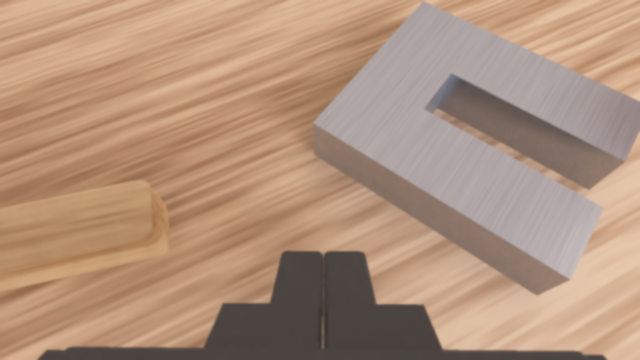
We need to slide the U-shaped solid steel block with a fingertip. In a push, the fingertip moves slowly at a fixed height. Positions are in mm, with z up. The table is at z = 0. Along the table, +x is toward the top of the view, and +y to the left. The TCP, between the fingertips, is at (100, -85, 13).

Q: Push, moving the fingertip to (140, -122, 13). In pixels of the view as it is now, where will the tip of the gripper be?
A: (422, 164)

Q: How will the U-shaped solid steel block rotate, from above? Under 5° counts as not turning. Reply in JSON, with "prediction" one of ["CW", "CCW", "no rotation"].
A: {"prediction": "no rotation"}
